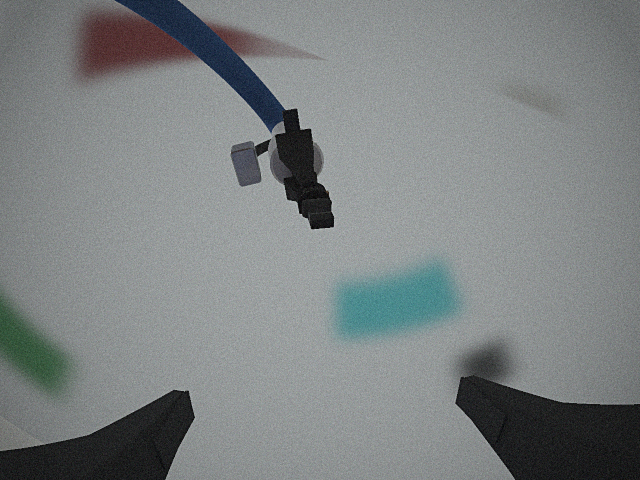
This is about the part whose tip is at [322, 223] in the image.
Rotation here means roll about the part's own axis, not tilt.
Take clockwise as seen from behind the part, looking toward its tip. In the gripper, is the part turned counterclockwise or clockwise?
Counterclockwise
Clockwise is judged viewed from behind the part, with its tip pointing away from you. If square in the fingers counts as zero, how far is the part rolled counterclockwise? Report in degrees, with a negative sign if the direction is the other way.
7.3
